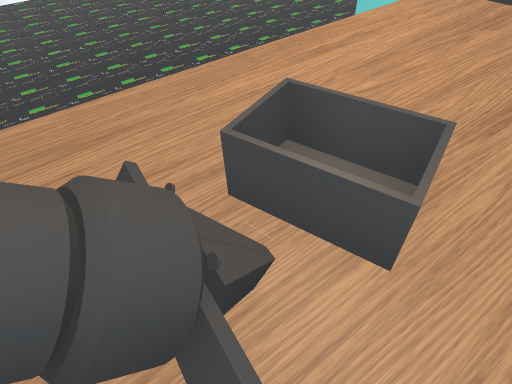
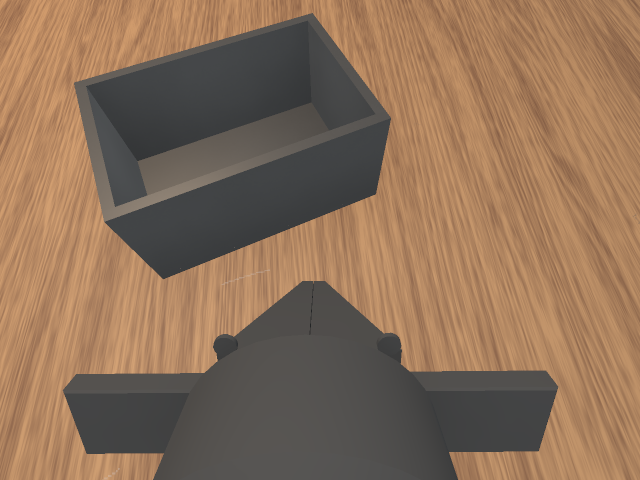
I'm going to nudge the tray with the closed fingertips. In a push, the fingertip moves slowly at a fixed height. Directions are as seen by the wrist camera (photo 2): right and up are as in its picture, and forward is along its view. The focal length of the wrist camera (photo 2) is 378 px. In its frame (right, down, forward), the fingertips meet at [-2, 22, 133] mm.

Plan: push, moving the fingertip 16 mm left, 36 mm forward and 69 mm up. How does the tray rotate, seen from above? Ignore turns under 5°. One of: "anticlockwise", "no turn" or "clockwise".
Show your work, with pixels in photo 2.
The push goes from [314, 302] to [279, 136].
In photo 2, it goes mostly up.
The center of mass is at [241, 151]. Projected to the push's height, it's at [242, 155].
The push's line passes right of the center of mass.
Pushing up, right of the center of mass, turns it counterclockwise.
Answer: anticlockwise

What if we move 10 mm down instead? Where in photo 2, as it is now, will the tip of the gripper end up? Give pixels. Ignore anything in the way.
[314, 330]

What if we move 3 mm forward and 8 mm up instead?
[314, 278]

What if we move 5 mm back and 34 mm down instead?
[314, 404]
